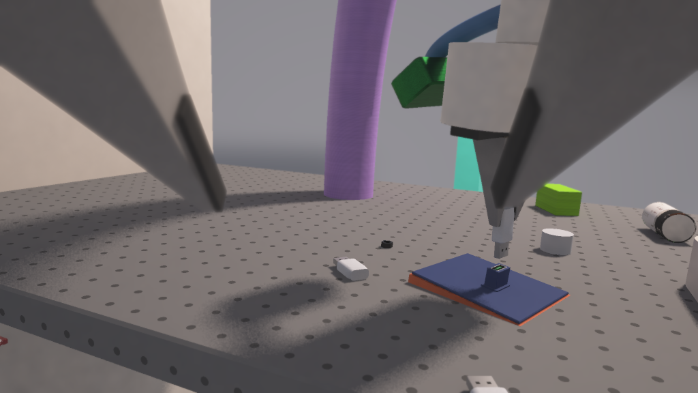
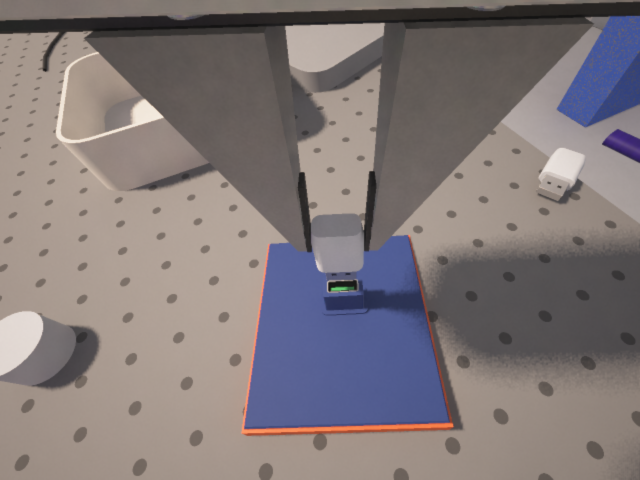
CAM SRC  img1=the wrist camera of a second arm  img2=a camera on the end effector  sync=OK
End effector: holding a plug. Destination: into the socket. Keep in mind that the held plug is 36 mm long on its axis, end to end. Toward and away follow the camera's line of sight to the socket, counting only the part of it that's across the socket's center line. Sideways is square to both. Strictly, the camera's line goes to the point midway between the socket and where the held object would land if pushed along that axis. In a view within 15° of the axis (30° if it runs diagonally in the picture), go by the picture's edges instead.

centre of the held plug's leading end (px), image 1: [500, 256]
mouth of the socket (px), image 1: [498, 267]
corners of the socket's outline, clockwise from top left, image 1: [491, 268], [500, 264], [506, 267], [497, 270]
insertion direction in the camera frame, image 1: [-0.09, 0.96, 0.25]
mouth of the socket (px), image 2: [342, 285]
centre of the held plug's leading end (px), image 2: [341, 275]
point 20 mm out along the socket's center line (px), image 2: [339, 259]
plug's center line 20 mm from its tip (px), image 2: [338, 250]
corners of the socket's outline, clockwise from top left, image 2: [328, 281], [356, 280], [357, 290], [328, 291]
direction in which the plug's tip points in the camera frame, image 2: [0.07, 0.52, 0.85]
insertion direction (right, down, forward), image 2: [0.08, 0.61, 0.79]
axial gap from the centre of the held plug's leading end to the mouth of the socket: 0.0086 m
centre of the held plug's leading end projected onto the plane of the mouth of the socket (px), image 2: [342, 285]
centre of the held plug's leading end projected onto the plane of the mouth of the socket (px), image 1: [498, 267]
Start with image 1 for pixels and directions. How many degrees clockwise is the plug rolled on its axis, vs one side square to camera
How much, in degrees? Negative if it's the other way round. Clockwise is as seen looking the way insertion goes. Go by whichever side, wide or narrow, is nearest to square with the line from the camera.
29
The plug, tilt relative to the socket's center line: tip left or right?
right
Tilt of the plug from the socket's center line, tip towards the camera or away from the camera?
towards
